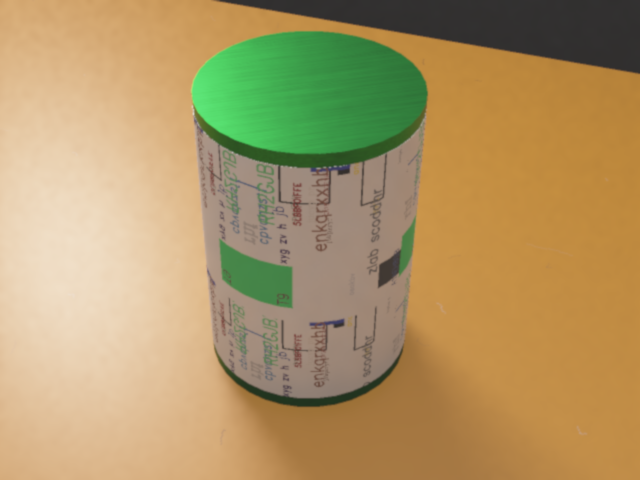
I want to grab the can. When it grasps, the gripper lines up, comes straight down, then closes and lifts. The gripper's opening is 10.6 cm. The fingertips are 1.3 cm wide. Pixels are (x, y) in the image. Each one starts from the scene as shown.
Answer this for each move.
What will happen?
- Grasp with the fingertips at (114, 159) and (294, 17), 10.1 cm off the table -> It slips out as the fingers close.
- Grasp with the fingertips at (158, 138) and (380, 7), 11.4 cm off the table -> The fingers miss it, and close on air.
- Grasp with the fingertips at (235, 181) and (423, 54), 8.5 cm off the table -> A finger hits the can on the way in.
